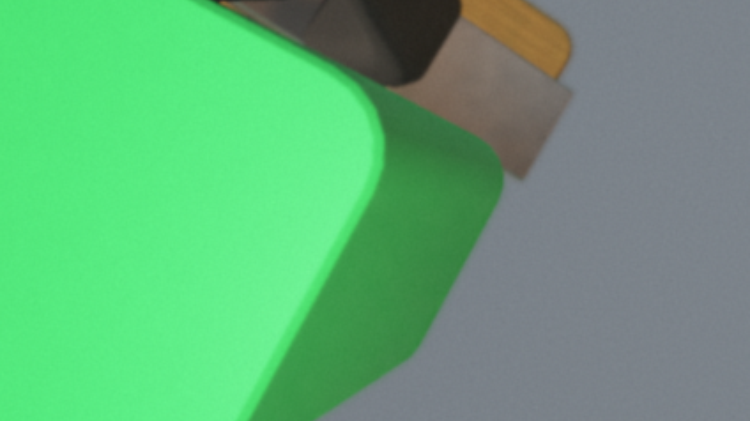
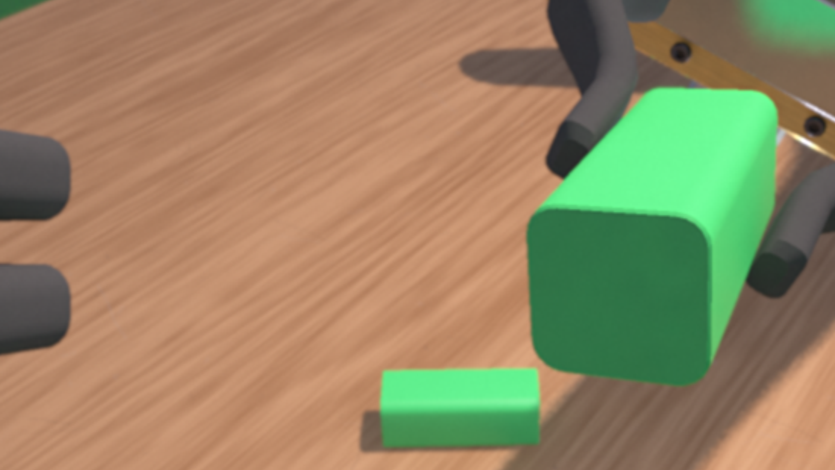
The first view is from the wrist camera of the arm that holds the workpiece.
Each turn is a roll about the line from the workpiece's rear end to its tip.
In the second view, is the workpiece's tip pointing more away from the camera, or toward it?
toward

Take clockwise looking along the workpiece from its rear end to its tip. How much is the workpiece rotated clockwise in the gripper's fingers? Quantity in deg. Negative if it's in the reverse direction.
28

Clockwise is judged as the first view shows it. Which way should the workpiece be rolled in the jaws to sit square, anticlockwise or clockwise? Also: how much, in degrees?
28° anticlockwise
